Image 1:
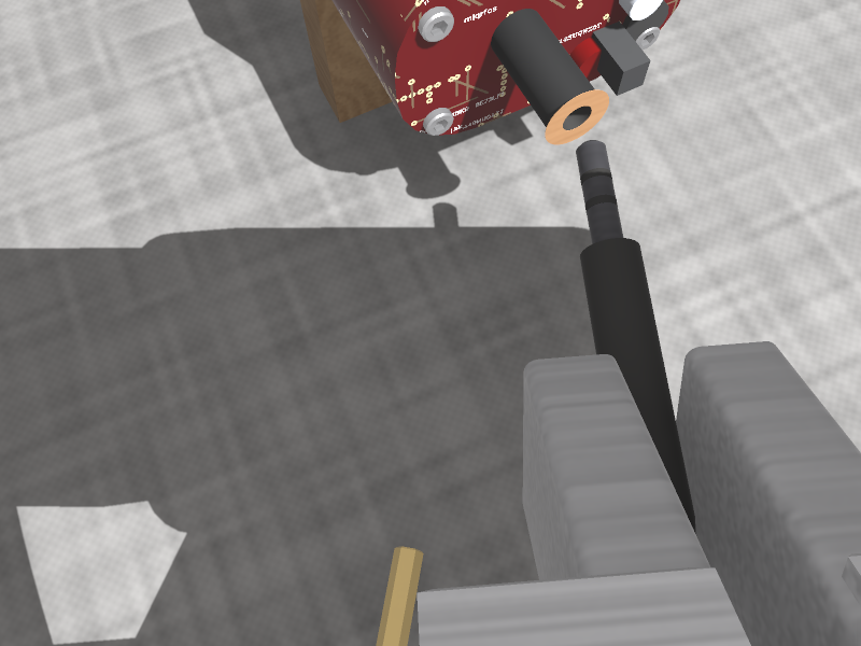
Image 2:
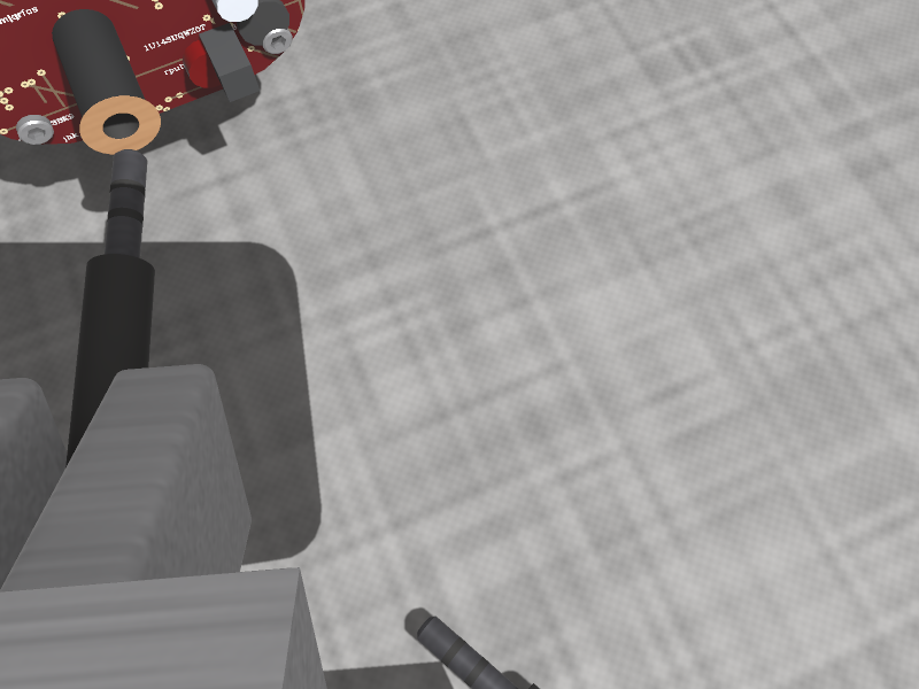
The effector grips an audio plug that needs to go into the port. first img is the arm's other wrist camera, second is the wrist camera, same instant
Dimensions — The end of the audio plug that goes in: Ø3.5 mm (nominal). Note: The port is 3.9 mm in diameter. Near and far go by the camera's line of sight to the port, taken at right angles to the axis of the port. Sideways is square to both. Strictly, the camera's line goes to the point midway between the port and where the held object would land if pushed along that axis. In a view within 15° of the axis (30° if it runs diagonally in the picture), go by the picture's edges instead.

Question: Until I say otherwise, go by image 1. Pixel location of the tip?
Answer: (590, 145)
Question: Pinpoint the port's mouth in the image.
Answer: (576, 118)
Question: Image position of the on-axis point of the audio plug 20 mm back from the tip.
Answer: (619, 302)
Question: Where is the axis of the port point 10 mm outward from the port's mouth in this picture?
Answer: (622, 181)
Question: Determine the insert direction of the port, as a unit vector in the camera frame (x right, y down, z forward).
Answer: [-0.44, -0.82, 0.38]
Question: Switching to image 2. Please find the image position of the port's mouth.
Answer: (121, 125)
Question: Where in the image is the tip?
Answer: (130, 155)
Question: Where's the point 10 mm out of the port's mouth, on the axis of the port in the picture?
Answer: (148, 193)
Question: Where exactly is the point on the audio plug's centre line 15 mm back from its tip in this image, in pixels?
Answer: (120, 277)
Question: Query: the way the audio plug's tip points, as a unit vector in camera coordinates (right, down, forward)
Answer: [-0.08, -0.92, 0.38]
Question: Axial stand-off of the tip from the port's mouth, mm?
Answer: 3.7 mm
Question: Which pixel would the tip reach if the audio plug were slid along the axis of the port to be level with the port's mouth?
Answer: (121, 131)
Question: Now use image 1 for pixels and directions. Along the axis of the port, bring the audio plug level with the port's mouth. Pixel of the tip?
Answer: (573, 123)
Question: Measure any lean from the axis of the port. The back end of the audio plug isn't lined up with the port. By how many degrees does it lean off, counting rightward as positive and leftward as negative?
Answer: -20°
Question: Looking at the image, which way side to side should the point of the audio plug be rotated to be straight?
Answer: Left
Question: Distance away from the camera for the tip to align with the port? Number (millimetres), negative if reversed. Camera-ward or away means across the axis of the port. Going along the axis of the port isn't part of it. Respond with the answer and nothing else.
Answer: -0.5
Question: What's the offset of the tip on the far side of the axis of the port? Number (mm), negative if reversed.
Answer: +0.5
